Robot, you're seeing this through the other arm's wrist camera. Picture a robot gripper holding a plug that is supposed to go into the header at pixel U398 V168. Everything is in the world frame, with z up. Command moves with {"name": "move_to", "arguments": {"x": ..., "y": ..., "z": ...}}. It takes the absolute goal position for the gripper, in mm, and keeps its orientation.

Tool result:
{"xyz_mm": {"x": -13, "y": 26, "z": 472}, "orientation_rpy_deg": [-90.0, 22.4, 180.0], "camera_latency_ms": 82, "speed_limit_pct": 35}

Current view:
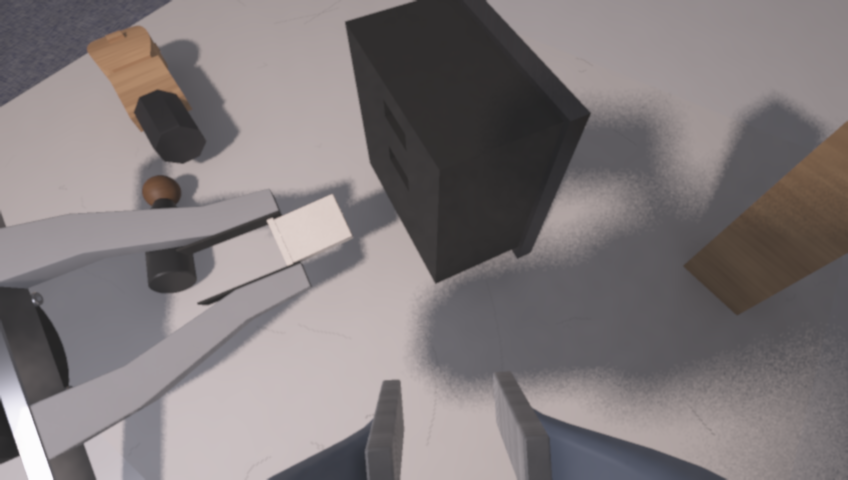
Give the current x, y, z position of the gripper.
{"x": -13, "y": 26, "z": 472}
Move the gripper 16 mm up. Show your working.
Now at {"x": -13, "y": 26, "z": 472}
Move by {"x": 0, "y": 0, "z": 16}
x: -13 + 0 = -13
y: 26 + 0 = 26
z: 472 + 16 = 488
Answer: {"name": "move_to", "arguments": {"x": -13, "y": 26, "z": 488}}
